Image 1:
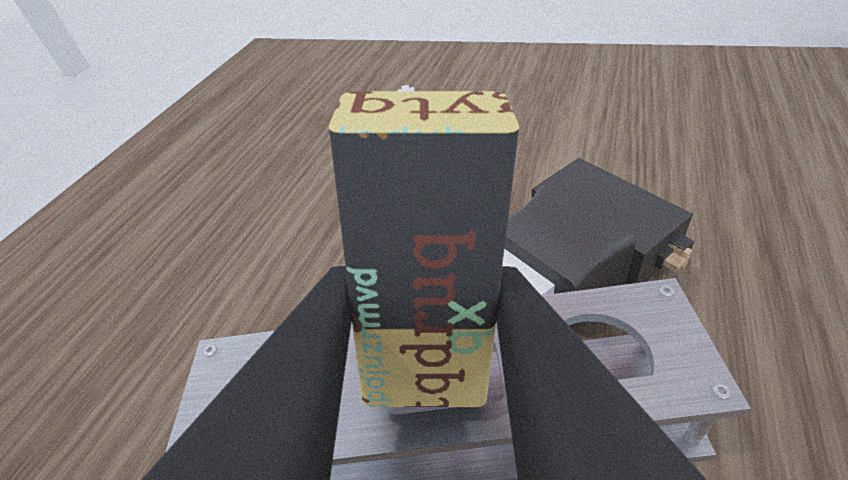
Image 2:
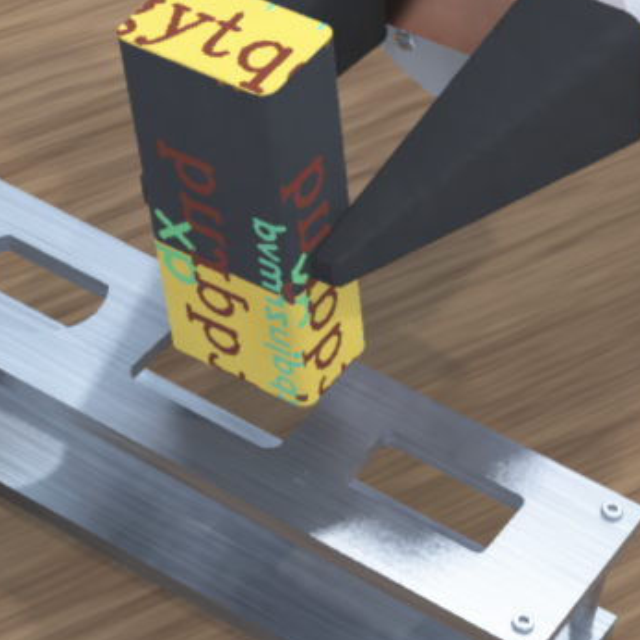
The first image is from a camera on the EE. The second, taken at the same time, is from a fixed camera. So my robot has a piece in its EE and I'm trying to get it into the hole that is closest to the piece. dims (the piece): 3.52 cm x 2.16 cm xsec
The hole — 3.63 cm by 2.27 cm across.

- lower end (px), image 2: (268, 344)
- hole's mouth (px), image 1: (443, 374)
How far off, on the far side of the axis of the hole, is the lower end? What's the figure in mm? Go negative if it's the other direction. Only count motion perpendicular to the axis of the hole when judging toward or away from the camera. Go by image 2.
2.3
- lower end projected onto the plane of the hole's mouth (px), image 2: (263, 379)
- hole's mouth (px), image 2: (227, 382)
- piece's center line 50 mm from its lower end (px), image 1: (424, 237)
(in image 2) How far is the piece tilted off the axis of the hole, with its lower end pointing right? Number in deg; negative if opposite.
11
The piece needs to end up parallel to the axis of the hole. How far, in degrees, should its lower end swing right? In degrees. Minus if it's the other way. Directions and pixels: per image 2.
-11
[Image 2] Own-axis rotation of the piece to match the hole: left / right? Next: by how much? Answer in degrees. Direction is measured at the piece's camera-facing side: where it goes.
right, 3 deg
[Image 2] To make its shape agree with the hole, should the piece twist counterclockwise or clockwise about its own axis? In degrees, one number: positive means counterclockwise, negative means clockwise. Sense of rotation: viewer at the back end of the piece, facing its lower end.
3
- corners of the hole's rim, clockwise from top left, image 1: (385, 350), (494, 336), (507, 400), (386, 415)
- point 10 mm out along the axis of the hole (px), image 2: (232, 346)
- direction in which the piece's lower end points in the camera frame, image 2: [0.10, 0.67, 0.74]
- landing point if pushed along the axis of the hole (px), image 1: (427, 392)
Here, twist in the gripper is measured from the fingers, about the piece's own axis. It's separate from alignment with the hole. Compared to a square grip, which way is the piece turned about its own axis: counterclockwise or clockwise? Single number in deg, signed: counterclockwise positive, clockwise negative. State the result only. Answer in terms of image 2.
0
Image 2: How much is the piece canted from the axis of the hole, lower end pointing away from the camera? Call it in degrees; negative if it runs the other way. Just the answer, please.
4
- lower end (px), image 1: (424, 376)
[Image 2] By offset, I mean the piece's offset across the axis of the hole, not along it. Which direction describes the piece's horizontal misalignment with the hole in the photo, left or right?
Right
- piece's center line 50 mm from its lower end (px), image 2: (242, 159)
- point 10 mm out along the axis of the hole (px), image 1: (439, 357)
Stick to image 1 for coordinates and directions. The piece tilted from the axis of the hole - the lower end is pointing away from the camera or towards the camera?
towards
